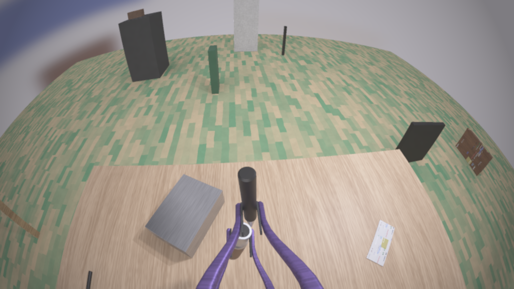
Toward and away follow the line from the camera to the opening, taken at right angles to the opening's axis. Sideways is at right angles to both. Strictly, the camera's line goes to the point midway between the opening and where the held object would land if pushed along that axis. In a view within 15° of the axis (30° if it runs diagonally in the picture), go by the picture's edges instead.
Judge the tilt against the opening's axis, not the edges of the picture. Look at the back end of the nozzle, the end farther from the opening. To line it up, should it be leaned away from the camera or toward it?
Away
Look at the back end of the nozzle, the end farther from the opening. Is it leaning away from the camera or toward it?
Toward it
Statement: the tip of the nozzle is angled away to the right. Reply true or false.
true
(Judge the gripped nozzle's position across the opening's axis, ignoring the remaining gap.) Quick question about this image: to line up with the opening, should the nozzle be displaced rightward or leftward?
It should be displaced leftward.
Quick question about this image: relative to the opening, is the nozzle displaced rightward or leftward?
It's displaced rightward.
